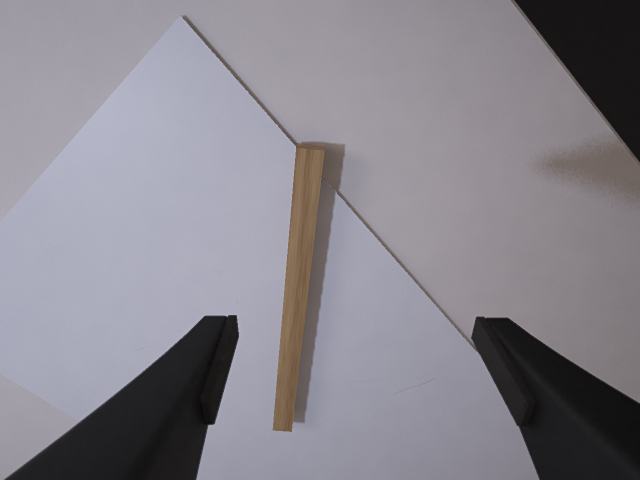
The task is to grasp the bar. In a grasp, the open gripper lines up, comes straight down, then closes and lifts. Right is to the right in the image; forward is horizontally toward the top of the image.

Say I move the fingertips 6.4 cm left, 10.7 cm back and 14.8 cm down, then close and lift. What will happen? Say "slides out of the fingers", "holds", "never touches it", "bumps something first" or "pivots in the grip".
bumps something first
